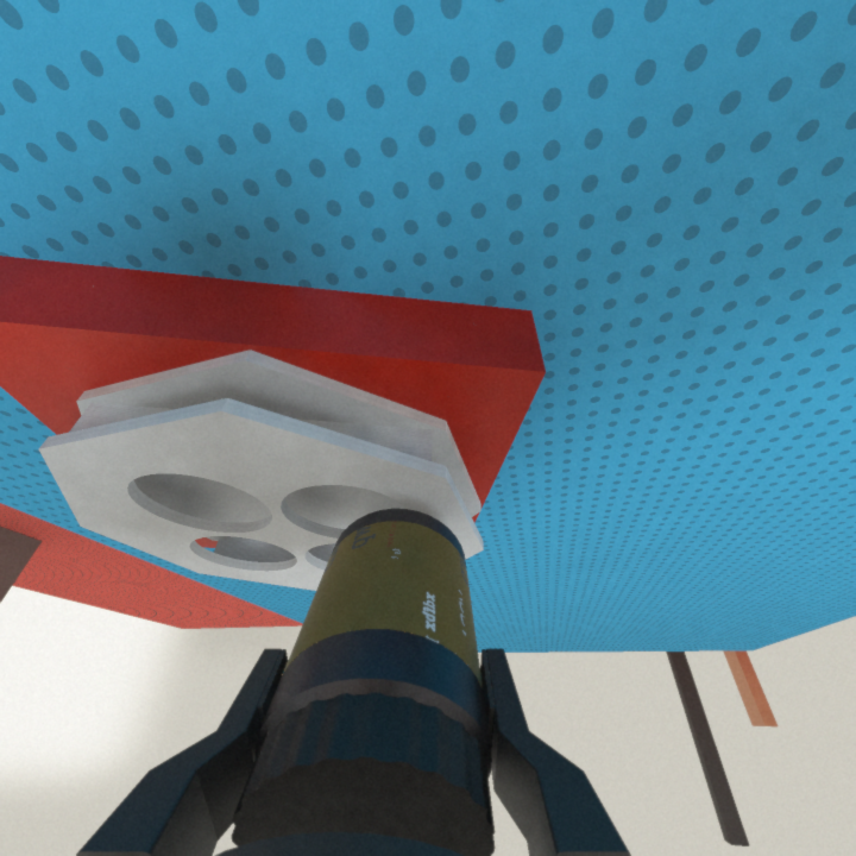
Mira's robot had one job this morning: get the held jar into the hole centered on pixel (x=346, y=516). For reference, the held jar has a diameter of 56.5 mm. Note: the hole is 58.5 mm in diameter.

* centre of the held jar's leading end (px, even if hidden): [399, 564]
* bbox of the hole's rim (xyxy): [281, 485, 409, 540]
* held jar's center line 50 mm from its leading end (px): [385, 673]
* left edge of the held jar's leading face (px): [337, 556]
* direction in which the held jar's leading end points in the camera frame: [0.00, -0.32, 0.95]
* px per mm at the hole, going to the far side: 0.9
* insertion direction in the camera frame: [0.02, -0.80, 0.60]
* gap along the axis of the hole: 22 mm
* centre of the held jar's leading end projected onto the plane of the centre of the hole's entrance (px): [402, 517]
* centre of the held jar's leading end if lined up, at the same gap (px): [338, 563]
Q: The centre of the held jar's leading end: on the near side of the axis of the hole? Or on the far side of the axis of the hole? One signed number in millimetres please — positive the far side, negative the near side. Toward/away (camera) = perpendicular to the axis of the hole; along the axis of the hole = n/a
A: -5
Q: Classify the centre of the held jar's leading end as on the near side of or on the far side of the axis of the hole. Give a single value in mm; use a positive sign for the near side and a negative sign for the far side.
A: +5
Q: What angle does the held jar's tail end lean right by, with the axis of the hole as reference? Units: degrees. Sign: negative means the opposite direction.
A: -4
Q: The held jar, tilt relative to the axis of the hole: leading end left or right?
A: right
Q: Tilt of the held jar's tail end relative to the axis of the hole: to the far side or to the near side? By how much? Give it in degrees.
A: near side, 34 degrees
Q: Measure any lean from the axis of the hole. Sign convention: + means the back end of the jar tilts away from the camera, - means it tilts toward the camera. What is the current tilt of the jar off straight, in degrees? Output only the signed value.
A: -34
